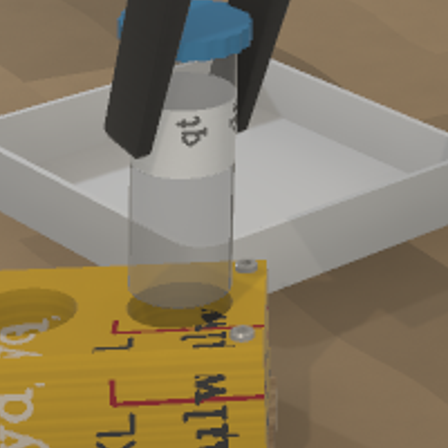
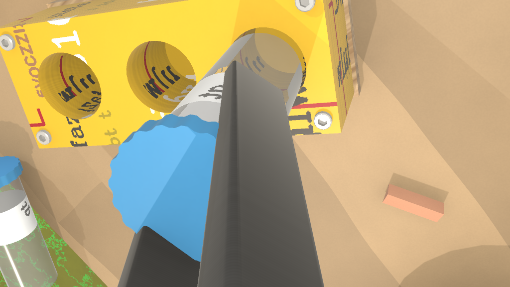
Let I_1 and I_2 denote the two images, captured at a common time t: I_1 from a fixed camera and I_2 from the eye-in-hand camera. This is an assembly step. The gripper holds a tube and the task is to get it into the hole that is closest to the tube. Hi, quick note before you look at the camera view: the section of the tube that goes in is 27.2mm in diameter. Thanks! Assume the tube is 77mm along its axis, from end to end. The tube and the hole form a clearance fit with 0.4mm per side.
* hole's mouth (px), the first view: (179, 304)
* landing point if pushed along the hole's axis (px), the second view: (266, 67)
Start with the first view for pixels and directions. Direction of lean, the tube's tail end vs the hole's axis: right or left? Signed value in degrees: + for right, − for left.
3
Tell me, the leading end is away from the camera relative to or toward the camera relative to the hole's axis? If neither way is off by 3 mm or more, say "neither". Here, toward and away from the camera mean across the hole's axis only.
neither
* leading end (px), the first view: (179, 287)
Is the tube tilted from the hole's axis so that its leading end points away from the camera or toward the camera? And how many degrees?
1° away
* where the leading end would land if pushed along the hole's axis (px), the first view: (180, 304)
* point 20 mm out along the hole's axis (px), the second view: (249, 88)
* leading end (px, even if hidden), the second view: (262, 71)
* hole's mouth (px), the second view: (265, 67)
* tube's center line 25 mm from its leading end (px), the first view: (181, 203)
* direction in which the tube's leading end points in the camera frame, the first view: [-0.09, 0.95, 0.31]
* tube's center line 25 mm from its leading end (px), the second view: (244, 100)
